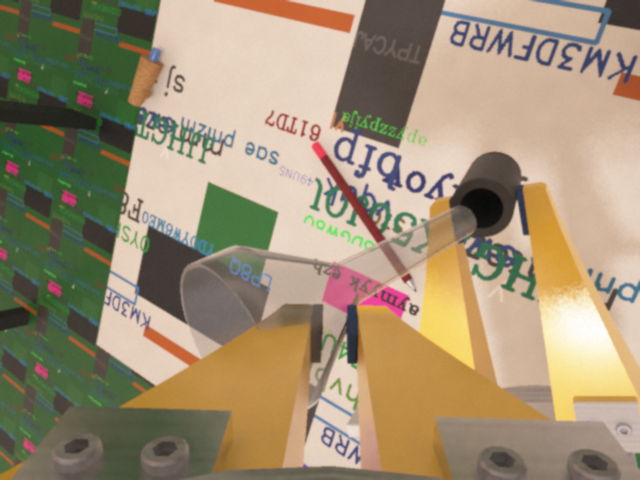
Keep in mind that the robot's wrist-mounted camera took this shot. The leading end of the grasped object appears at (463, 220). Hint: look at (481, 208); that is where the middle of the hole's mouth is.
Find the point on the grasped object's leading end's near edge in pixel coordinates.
(466, 207)
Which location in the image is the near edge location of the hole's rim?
(489, 189)
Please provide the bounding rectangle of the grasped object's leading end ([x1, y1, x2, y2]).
[450, 205, 476, 234]
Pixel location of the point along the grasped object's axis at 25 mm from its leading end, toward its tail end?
(405, 251)
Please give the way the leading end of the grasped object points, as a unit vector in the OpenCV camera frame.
[0.76, -0.36, 0.54]
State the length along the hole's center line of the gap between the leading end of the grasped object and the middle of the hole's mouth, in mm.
4.5
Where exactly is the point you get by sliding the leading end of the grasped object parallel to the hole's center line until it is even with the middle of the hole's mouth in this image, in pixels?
(465, 215)
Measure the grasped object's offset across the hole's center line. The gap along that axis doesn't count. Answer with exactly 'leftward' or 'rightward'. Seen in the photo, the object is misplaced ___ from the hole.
leftward
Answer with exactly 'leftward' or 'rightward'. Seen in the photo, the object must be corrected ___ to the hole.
rightward
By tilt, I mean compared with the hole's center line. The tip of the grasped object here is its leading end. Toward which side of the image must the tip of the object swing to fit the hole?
Left
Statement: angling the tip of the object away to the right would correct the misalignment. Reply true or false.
false
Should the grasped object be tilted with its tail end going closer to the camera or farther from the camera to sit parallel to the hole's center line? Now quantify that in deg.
16° closer
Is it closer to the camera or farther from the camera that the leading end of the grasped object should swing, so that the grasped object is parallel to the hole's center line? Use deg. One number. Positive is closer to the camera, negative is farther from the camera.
-16
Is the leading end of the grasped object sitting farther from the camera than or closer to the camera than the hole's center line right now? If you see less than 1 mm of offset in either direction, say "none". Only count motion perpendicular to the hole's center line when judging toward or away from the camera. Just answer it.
farther
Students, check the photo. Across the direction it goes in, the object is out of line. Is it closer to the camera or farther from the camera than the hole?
Farther
